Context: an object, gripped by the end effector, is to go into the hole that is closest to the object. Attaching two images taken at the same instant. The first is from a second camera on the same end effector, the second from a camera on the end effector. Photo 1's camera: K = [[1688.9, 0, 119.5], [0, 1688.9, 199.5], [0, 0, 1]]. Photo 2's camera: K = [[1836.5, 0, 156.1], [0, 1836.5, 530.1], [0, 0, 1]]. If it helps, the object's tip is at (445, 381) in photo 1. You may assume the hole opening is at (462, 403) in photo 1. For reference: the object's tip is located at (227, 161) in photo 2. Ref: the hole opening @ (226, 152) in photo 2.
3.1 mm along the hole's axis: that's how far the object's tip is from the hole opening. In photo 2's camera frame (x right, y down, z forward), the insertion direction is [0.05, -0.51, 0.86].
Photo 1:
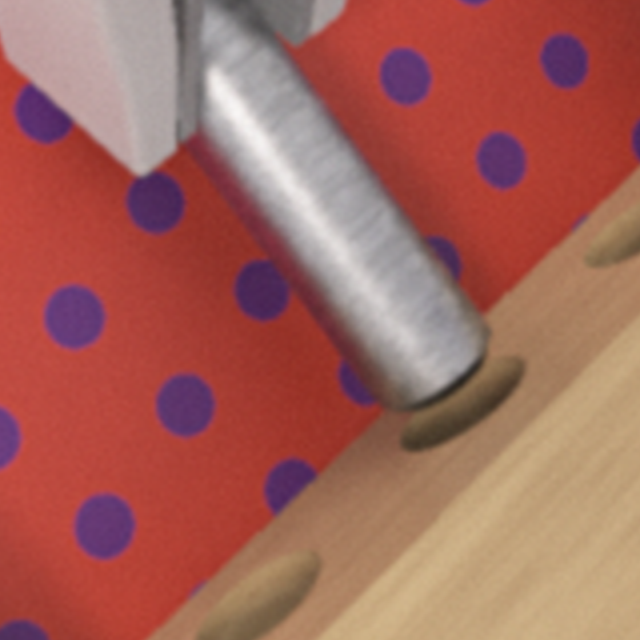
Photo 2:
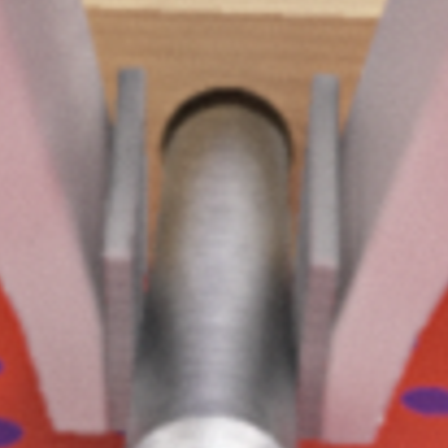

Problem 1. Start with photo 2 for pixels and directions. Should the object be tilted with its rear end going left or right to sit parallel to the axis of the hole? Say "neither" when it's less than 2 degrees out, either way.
neither
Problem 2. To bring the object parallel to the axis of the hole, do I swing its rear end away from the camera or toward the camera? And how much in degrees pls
0 degrees
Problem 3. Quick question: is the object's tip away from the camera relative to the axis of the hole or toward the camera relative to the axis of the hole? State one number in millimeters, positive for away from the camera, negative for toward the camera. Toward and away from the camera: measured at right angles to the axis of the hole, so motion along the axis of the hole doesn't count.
0.0
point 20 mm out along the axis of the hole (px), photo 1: (351, 254)
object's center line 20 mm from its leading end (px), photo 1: (334, 231)
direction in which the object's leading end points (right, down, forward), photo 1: [0.60, 0.79, 0.12]
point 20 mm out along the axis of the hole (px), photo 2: (223, 213)
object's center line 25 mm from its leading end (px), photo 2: (222, 241)
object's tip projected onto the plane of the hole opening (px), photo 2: (227, 152)
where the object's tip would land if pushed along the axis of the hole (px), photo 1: (461, 404)
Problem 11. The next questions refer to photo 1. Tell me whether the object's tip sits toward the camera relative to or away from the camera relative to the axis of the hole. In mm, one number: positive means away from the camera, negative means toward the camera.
-0.1
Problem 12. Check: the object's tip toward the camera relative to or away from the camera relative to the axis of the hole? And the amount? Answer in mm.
toward, 0.1 mm
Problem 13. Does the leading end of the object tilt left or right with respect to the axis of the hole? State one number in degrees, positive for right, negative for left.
0
